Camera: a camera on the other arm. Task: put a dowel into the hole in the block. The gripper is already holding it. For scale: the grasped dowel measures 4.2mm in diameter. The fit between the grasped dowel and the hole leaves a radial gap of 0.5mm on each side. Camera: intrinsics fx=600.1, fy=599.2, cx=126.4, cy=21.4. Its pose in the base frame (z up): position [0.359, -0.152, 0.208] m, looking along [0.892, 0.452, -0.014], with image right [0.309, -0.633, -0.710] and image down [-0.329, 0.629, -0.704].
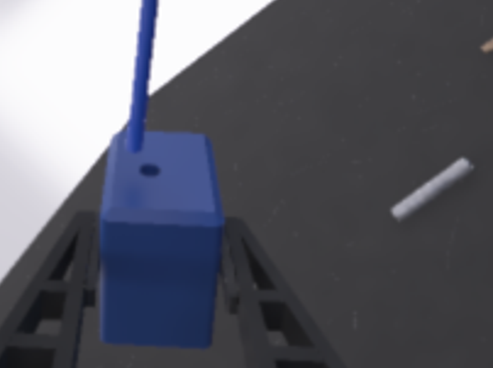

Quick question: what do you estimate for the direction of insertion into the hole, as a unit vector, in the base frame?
[0.00, 0.76, -0.65]
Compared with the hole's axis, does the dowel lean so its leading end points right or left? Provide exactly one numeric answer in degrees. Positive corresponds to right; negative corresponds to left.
-4
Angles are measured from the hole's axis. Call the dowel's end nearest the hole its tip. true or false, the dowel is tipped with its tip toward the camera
false
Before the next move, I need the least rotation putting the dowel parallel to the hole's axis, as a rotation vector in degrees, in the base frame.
[-5, 2, 3]
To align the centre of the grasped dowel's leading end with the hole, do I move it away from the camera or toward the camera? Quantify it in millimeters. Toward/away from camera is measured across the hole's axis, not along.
Toward, 0.2 mm
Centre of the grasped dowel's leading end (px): (134, 147)
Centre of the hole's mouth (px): (149, 170)
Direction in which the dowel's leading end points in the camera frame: [-0.08, 0.90, 0.43]
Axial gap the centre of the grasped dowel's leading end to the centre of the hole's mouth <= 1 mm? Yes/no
No
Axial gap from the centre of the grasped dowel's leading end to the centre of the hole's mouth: 6.0 mm
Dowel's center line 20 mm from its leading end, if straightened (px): (136, 73)
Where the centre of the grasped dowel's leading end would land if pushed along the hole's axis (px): (133, 168)
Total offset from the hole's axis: 4.1 mm
